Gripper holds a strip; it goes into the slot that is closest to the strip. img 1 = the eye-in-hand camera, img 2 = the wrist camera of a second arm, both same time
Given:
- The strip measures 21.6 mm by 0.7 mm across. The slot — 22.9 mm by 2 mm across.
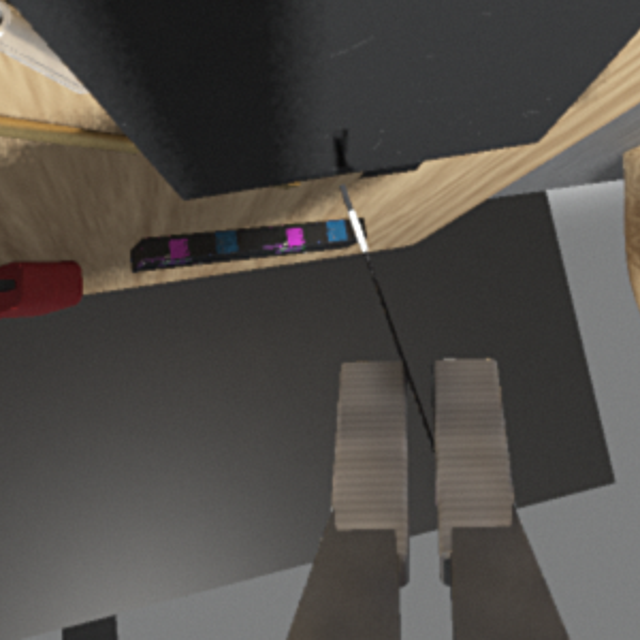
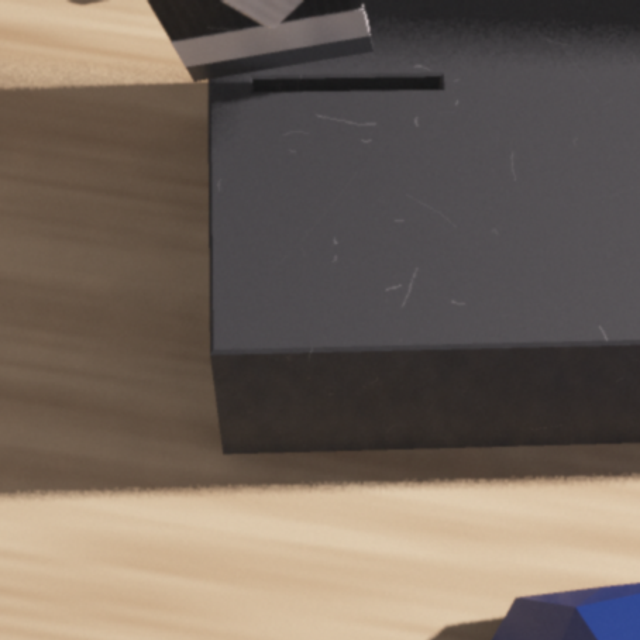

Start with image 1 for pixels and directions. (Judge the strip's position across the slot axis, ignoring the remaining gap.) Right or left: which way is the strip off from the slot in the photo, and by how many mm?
Left, 1 mm

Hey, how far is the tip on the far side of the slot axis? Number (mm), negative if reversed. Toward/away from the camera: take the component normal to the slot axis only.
8

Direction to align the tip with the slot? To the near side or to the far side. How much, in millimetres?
8 mm to the near side

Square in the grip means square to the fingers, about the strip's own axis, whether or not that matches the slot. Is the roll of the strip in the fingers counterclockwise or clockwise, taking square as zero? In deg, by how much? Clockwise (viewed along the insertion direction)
6° clockwise

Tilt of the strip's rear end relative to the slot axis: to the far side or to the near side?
Far side

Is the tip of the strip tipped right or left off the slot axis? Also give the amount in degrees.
10° left

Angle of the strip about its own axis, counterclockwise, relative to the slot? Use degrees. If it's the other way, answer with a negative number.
3
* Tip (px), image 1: [341, 185]
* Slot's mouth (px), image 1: [340, 151]
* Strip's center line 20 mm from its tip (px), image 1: [384, 307]
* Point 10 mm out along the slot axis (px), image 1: [351, 217]
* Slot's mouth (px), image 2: [347, 82]
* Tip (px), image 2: [282, 64]
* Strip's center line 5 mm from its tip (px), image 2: [274, 44]
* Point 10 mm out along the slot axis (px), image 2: [352, 29]
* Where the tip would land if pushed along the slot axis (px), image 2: [282, 81]
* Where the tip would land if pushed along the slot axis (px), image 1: [337, 163]
